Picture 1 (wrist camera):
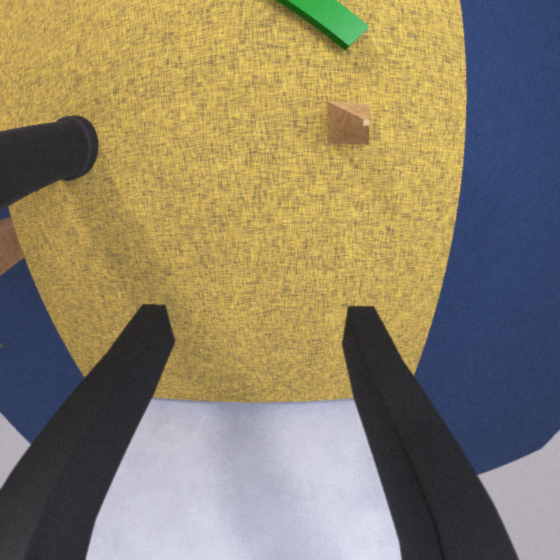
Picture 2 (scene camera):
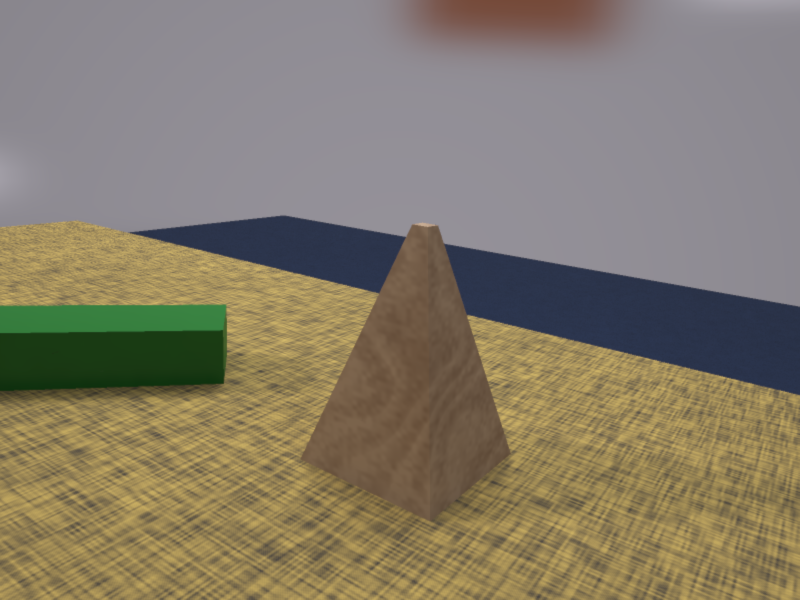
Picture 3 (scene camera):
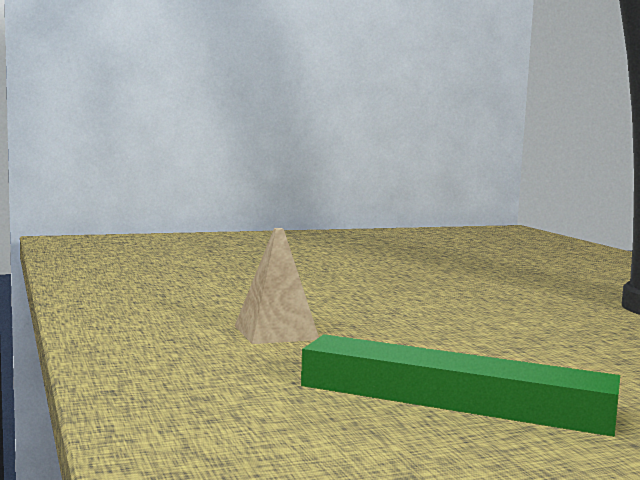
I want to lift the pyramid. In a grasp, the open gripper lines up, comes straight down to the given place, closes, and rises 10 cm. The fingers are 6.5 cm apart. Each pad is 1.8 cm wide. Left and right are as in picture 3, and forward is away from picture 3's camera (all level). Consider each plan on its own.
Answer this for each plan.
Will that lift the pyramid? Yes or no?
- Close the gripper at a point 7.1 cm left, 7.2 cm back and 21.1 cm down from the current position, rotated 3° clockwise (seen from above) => No
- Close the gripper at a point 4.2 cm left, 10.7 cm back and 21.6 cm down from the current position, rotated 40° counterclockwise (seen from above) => No
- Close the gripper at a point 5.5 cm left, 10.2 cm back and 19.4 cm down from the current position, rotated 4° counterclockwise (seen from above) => Yes
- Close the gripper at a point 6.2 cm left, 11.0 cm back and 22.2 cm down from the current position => Yes
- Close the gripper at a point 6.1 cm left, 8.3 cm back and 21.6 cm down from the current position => Yes
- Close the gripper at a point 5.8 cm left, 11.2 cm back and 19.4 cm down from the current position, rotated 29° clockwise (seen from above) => No
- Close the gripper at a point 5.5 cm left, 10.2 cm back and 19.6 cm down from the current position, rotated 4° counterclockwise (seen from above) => Yes
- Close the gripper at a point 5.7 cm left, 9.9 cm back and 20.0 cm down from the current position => Yes
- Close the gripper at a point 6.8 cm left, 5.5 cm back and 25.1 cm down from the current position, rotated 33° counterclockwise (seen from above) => No
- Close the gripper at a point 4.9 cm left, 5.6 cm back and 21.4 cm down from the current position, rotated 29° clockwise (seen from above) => No
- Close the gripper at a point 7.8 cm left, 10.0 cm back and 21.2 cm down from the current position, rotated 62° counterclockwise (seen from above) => No
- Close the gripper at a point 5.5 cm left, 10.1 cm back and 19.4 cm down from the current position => Yes
